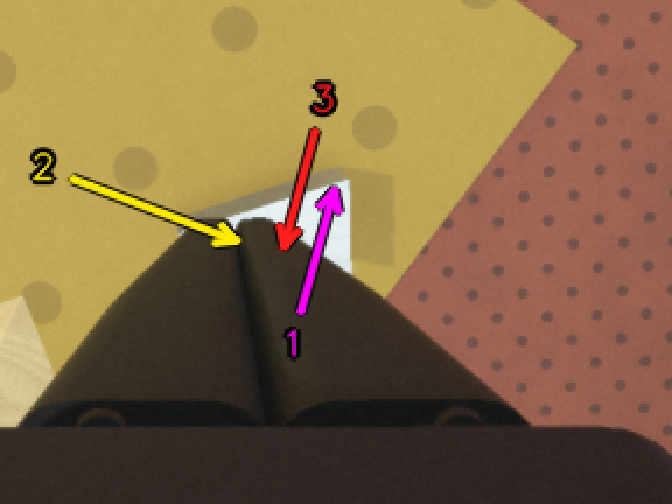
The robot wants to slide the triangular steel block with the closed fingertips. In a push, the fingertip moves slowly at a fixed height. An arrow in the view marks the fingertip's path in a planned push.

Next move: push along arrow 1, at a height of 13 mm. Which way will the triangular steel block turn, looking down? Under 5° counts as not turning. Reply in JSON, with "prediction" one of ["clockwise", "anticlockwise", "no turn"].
{"prediction": "anticlockwise"}

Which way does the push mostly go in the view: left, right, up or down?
up
